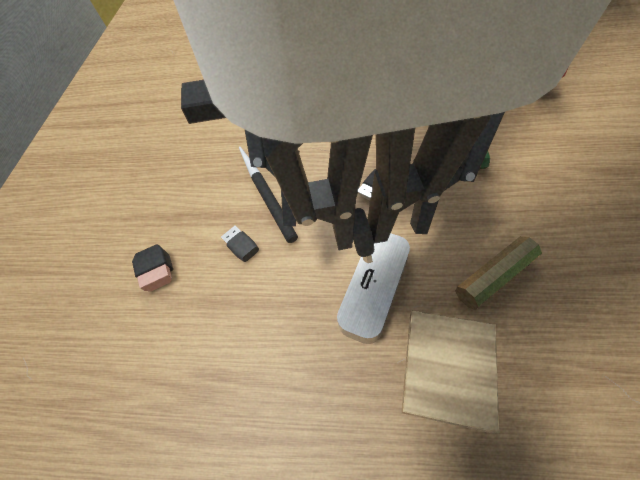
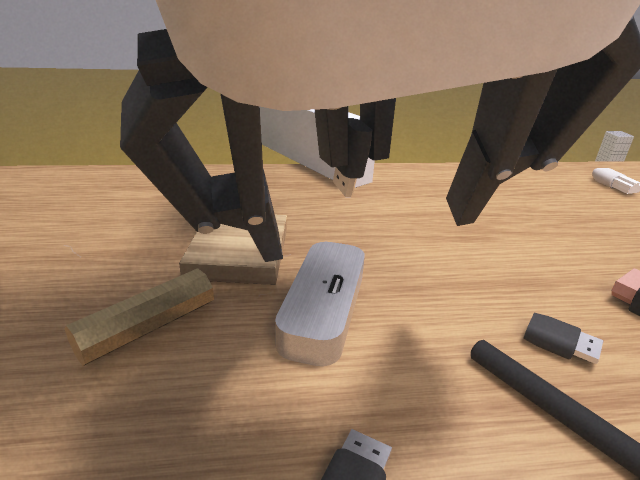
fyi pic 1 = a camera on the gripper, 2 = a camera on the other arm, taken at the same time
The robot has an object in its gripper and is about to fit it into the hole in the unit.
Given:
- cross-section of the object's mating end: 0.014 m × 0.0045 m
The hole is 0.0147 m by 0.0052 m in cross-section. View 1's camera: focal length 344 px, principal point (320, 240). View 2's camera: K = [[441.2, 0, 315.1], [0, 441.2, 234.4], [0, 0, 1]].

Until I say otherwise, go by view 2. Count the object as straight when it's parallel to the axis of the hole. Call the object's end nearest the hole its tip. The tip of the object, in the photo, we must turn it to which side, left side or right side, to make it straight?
right
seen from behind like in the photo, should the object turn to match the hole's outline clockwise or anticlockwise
clockwise
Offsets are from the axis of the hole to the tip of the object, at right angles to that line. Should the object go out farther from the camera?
No
